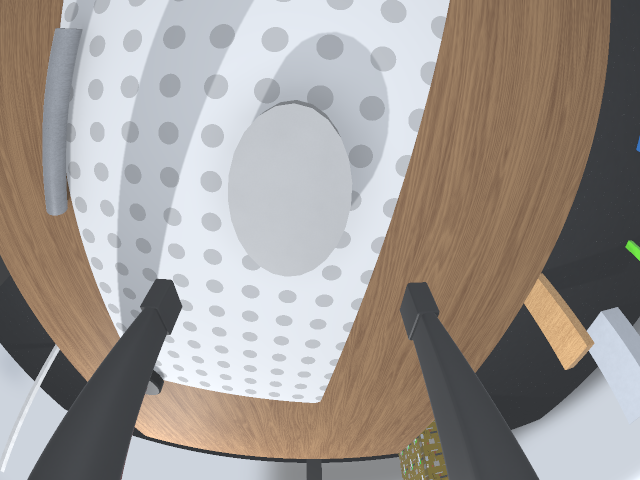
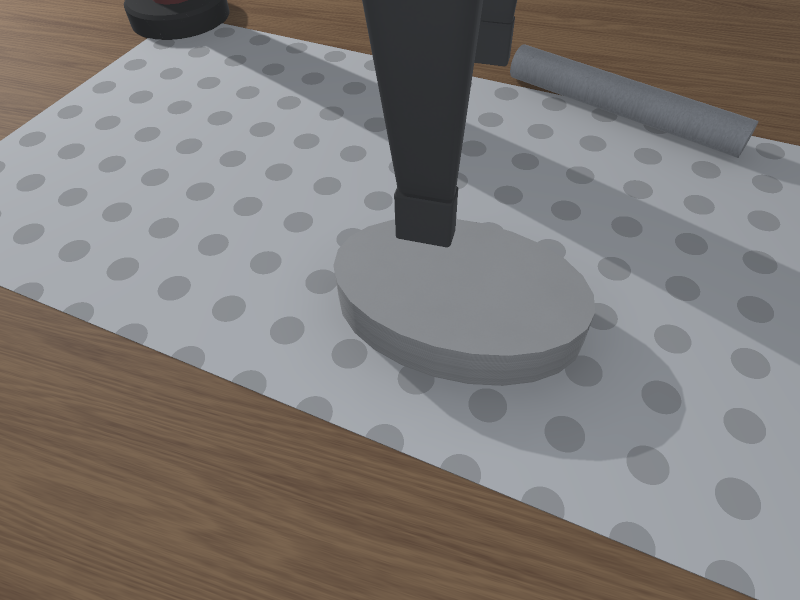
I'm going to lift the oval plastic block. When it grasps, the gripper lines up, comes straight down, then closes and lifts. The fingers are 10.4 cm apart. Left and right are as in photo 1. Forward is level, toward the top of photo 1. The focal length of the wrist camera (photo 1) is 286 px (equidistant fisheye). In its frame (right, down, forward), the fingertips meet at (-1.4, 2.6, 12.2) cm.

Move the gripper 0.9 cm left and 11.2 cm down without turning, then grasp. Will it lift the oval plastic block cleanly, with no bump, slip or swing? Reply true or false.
true

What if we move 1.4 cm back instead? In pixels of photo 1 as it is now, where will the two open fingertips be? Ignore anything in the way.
(186, 314) and (397, 317)

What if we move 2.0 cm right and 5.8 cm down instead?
(242, 229) and (410, 231)

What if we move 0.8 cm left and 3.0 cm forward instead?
(144, 241) and (397, 243)

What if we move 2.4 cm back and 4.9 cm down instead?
(215, 269) and (377, 271)
